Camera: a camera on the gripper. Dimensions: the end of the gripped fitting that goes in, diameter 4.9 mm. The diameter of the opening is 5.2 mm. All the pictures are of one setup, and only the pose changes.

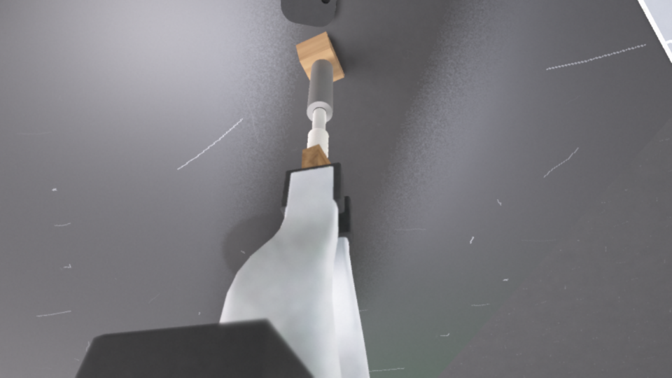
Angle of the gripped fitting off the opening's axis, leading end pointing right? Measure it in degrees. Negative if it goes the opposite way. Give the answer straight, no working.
0

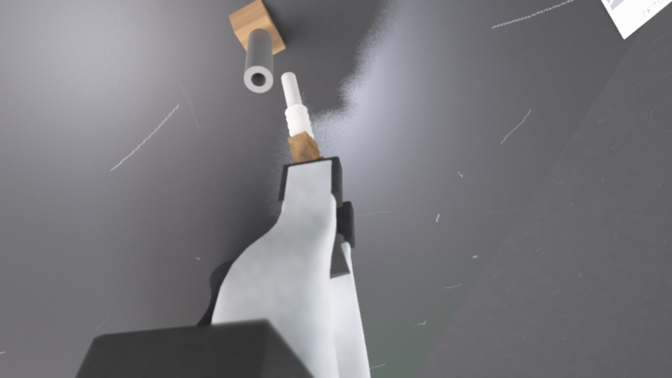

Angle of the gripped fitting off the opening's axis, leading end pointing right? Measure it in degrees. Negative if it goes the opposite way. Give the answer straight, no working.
-8

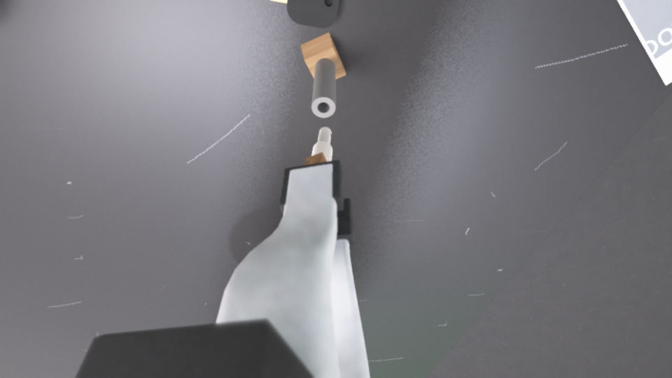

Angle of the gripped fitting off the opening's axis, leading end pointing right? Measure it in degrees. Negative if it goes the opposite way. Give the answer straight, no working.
3

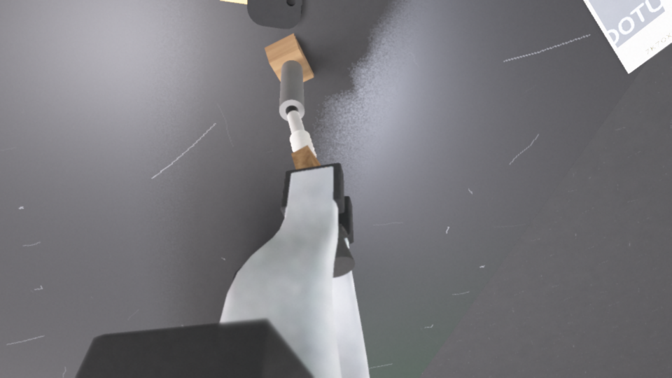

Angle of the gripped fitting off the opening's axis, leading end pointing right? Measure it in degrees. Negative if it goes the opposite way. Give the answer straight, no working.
-9

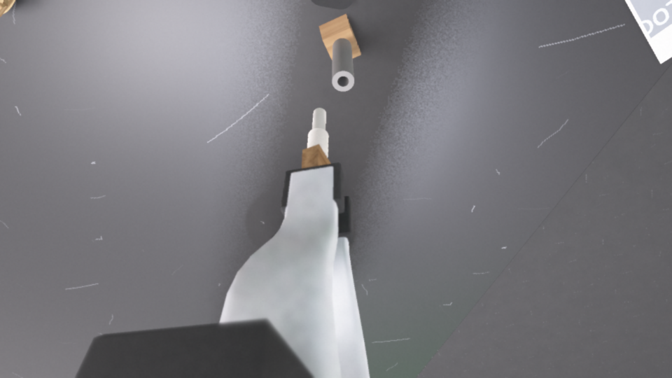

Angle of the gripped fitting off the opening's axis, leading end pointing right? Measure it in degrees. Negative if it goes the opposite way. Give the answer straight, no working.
0

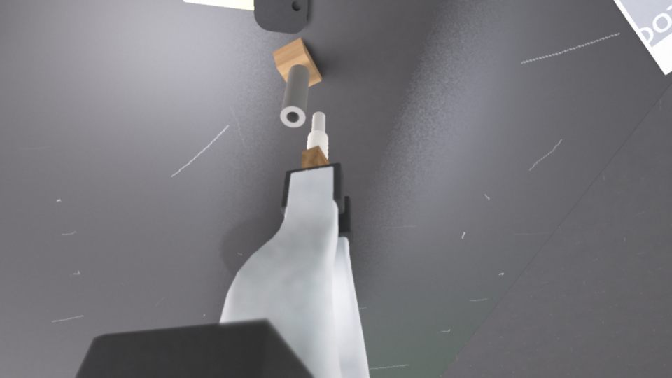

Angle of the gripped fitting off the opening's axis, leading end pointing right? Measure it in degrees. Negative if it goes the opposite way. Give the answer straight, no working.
0

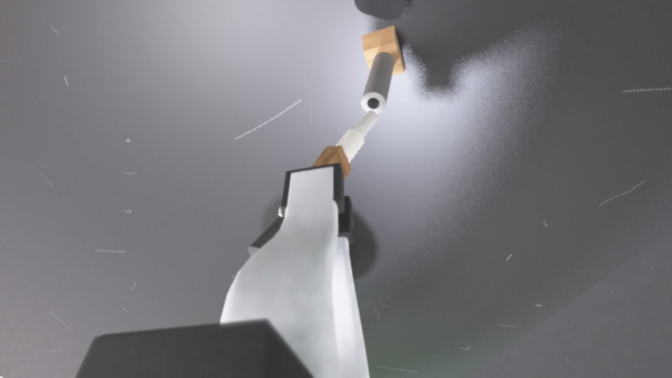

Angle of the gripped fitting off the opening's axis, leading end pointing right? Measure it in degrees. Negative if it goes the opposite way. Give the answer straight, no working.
16

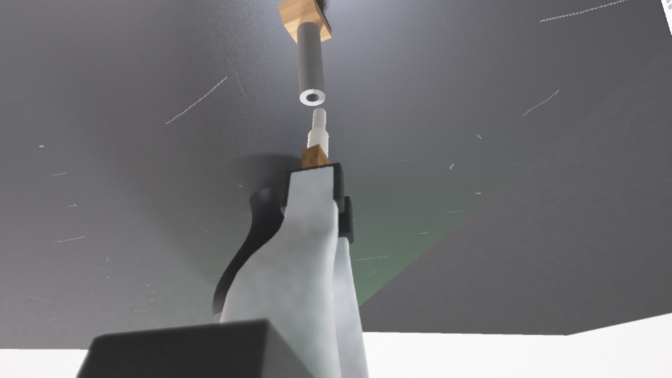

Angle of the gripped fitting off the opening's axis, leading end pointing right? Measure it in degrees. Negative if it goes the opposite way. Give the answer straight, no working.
4
